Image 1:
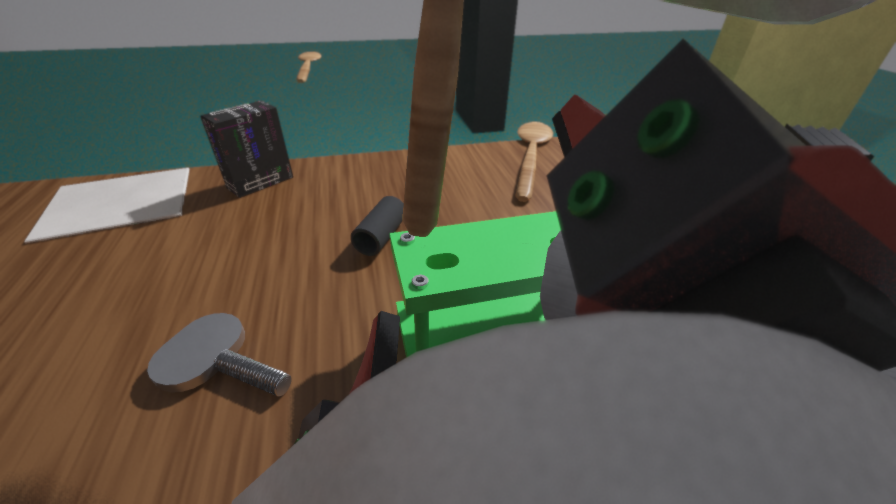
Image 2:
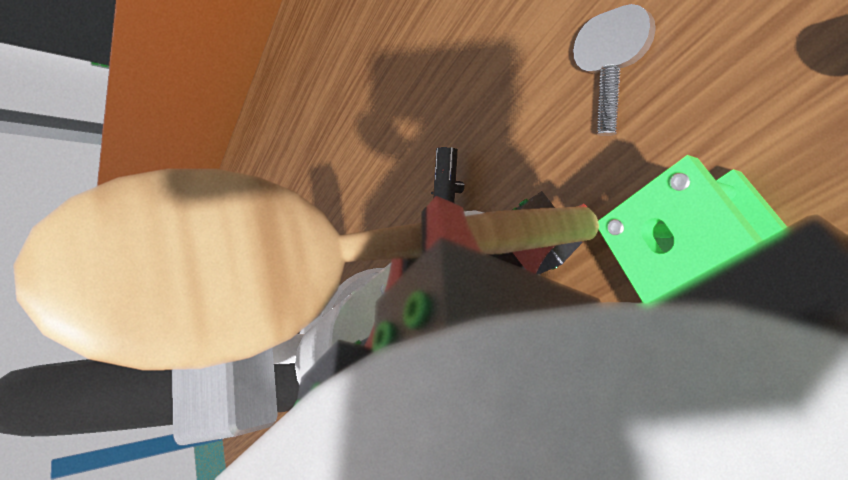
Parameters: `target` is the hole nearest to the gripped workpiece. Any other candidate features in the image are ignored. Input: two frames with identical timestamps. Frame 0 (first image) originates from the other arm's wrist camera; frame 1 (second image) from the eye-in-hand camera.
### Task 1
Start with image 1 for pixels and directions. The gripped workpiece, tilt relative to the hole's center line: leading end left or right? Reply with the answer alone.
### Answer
left
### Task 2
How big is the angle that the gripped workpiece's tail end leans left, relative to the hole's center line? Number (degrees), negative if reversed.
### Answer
-7
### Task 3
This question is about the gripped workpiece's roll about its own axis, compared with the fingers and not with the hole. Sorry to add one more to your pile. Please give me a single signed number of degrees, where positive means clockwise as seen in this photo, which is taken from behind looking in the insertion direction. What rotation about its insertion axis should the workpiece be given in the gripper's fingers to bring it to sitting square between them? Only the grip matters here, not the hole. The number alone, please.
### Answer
-18
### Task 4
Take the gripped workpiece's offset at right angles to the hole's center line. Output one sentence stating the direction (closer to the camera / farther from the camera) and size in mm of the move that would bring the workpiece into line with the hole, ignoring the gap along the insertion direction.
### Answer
Move it 8.6 mm farther from the camera.
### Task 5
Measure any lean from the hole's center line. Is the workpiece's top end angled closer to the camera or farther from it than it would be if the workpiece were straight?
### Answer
It's angled farther from the camera.
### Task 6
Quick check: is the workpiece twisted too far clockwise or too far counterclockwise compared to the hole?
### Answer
clockwise
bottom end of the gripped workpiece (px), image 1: (418, 232)
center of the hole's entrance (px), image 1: (442, 261)
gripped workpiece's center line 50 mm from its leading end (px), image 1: (439, 38)
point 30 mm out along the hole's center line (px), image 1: (443, 179)
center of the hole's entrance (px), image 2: (657, 236)
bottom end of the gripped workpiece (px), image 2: (591, 222)
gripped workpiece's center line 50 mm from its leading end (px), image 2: (479, 234)
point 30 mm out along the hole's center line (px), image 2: (602, 232)
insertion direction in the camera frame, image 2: [0.79, 0.03, 0.61]
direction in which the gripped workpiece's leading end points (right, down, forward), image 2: [0.75, -0.07, 0.66]
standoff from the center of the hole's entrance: 17.8 mm
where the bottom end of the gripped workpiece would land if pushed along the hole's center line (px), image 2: (623, 225)
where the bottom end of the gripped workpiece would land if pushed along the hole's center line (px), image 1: (420, 278)
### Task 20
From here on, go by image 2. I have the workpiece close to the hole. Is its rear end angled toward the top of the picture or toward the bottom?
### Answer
Bottom
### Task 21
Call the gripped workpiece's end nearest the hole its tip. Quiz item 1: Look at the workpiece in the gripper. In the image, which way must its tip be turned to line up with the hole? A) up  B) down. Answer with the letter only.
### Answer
B
